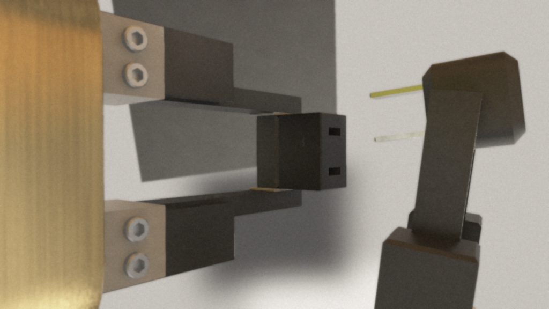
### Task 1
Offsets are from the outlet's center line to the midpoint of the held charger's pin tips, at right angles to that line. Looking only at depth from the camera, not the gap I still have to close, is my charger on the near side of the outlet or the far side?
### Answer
It's on the near side.

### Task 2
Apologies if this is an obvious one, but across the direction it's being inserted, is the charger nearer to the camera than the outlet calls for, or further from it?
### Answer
nearer

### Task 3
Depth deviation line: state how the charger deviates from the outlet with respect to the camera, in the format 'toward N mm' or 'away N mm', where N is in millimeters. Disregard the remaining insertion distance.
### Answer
toward 2.3 mm

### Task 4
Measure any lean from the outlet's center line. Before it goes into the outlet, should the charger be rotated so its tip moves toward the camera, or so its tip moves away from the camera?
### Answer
It should be rotated so its tip moves away from the camera.

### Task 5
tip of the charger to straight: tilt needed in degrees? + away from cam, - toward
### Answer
+11°

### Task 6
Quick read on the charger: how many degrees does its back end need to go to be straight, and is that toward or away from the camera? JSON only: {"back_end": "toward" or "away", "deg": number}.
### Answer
{"back_end": "toward", "deg": 11}

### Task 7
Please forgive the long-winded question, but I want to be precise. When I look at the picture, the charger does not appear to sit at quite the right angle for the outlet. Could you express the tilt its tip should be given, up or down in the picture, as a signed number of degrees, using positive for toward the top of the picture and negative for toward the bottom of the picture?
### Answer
+5°

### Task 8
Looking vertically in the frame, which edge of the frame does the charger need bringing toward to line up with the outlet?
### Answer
The bottom edge

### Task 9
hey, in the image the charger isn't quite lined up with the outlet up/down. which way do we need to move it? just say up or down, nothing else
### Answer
down
